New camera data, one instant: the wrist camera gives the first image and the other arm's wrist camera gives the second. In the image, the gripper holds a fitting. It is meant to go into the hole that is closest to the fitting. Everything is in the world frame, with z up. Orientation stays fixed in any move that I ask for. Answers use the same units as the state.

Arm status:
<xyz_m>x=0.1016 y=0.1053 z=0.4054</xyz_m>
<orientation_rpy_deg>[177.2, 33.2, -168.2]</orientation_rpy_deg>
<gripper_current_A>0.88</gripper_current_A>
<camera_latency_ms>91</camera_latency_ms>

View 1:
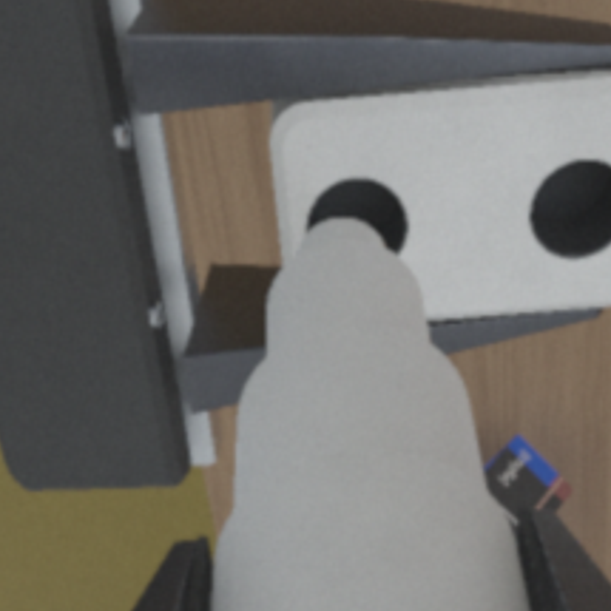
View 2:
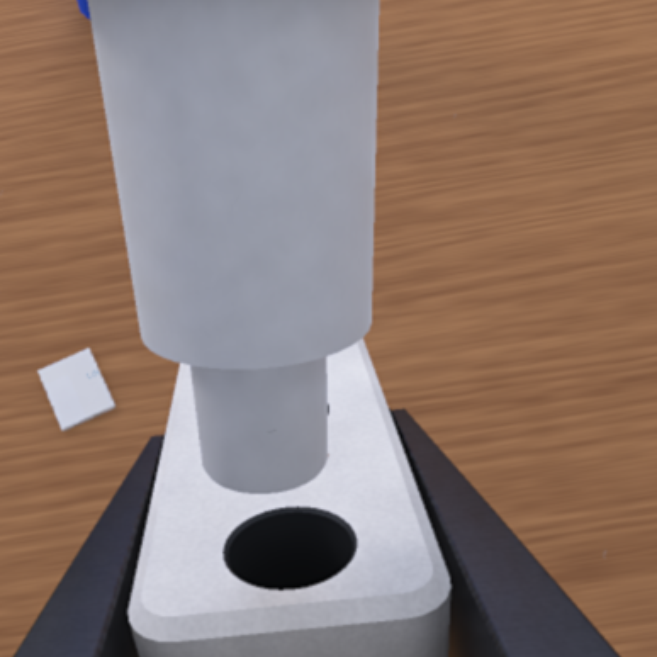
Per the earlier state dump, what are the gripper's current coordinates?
x=0.1016 y=0.1053 z=0.4054
